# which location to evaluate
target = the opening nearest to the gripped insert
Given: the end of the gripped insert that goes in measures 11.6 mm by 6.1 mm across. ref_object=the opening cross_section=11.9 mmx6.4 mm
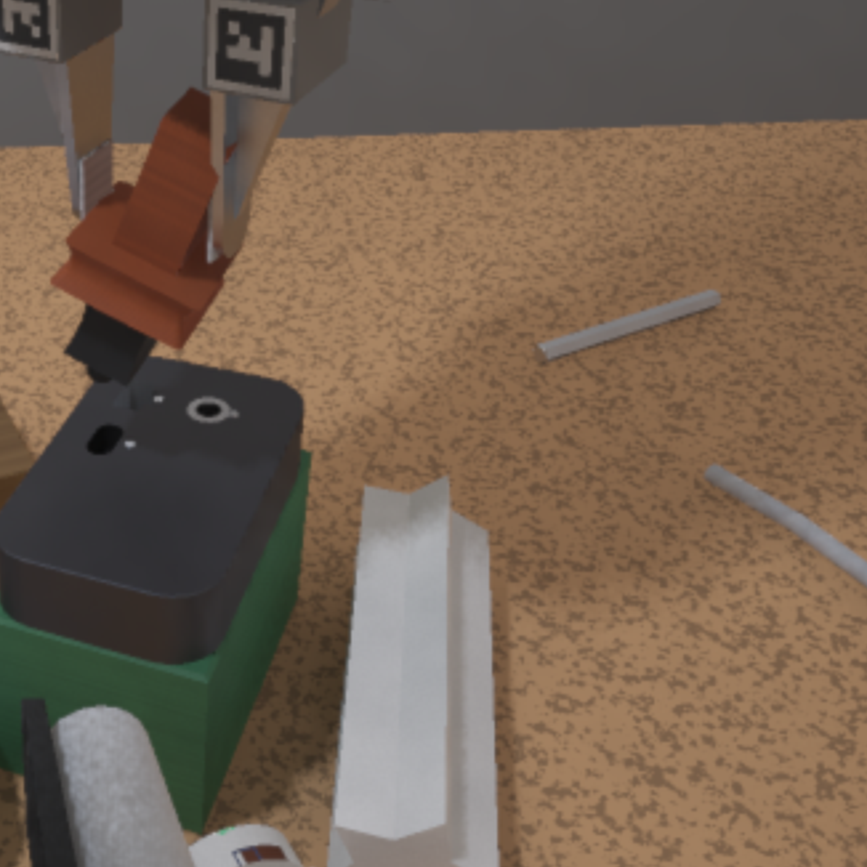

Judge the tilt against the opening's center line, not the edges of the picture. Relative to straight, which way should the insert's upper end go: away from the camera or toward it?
Its upper end should go away from the camera.
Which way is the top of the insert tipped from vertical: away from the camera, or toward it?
toward
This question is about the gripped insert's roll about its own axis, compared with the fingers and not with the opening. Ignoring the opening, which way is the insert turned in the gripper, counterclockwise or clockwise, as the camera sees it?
It's turned counterclockwise in the gripper.
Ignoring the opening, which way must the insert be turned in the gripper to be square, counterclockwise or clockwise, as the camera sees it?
It must be turned clockwise in the gripper.
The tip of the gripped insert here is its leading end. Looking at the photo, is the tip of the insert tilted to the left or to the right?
To the left.
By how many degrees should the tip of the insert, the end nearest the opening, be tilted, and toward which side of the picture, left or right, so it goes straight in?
19° to the right
